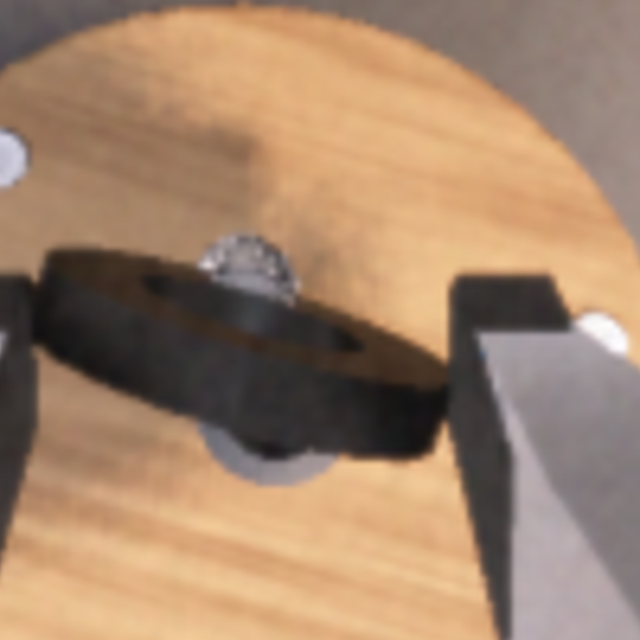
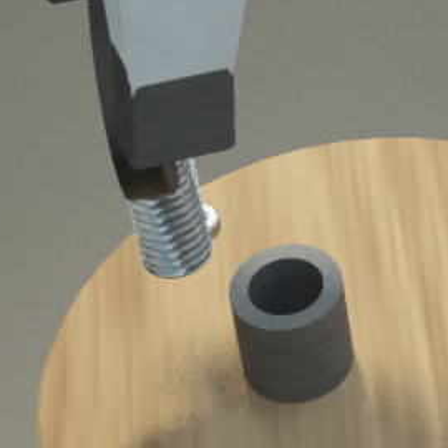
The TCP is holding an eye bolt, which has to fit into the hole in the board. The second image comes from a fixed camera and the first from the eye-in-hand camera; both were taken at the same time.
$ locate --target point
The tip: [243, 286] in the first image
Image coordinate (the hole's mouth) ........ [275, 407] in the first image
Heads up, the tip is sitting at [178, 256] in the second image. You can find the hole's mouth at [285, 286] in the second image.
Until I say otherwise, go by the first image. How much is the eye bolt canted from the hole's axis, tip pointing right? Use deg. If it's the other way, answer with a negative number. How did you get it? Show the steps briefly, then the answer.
Tip at [243, 286]
30 mm back along its center line: [241, 343]
If it were straight, that would be at [202, 344]
The difference has a component of 39.2 px right
At about 12.63 px/mm, that's 39.2 / 12.63 = 3.1 mm
Its rear end leans asin(3.1 / 30) = 6° that way, so its tip points left
So: -6
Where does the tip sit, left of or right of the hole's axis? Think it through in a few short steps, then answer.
Tip at [243, 286], hole at [275, 407]
Gap along the axis ≈ 15.3 mm
Pushed straight in, it lands at [260, 263]
Its miss has a component of 14.6 px left
Scale that way ≈ 10.0 px/mm
Offset = 14.6 / 10.0 = 1.5 mm
So: left
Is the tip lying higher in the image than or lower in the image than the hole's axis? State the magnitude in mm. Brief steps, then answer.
Tip at [243, 286], hole at [275, 407]
Gap along the axis ≈ 15.3 mm
Pushed straight in, it lands at [260, 263]
Its miss has a component of 143.5 px up in the image
Scale that way ≈ 9.94 px/mm
Offset = 143.5 / 9.94 = 14.4 mm
So: higher, 14.4 mm
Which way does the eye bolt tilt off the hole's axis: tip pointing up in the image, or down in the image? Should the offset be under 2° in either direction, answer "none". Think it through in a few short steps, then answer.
Tip at [243, 286]
30 mm back along its center line: [241, 343]
If it were straight, that would be at [202, 344]
The difference has a component of 1.7 px up in the image
At about 12.57 px/mm, that's 1.7 / 12.57 = 0.1 mm
Its rear end leans asin(0.1 / 30) = 0° that way
So: none
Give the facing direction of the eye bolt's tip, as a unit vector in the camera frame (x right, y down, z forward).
[0.00, -0.08, 1.00]
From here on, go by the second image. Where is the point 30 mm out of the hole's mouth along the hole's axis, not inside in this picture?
[260, 139]
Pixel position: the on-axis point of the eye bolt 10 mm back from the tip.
[165, 201]
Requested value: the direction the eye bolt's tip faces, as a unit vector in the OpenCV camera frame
[0.07, 0.83, 0.56]
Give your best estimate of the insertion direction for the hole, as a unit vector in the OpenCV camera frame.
[0.03, 0.77, 0.63]
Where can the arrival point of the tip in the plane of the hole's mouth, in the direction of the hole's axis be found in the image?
[193, 329]
